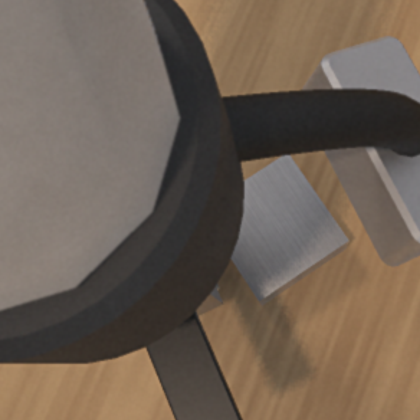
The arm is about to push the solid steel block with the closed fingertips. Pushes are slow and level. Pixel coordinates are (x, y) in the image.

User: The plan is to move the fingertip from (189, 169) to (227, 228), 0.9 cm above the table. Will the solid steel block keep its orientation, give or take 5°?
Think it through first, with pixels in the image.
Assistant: In the image, it goes mostly down.
The center of mass is at (274, 230).
The push's line passes left of the center of mass.
Pushing down, left of the center of mass, turns it counterclockwise.
Answer: No
